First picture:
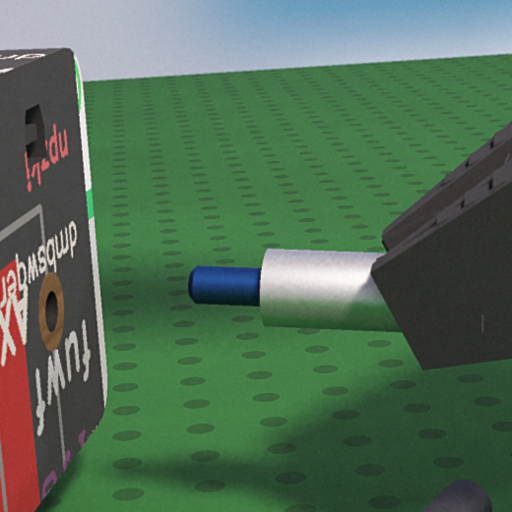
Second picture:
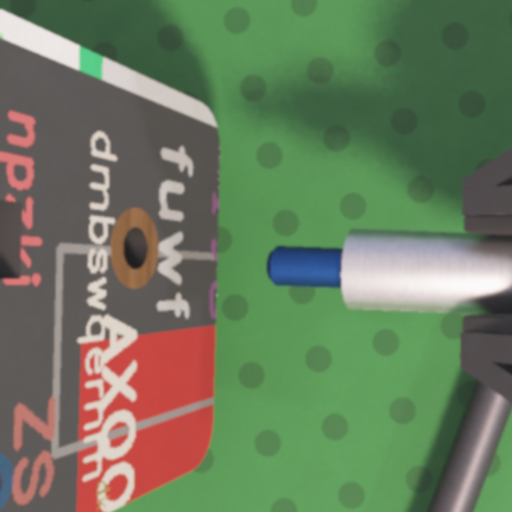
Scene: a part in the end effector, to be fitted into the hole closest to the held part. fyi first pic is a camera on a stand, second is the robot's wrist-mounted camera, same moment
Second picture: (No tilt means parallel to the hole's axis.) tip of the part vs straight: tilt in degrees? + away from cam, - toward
-3°
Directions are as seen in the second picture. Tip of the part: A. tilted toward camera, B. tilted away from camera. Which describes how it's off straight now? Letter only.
A
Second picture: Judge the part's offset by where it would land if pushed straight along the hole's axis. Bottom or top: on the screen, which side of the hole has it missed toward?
bottom
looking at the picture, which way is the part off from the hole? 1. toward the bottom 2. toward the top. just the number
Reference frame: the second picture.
1
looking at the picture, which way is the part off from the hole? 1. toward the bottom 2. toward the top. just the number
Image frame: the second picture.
1
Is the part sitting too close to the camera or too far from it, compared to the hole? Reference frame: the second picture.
Too close
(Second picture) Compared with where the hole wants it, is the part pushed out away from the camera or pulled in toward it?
Pulled in
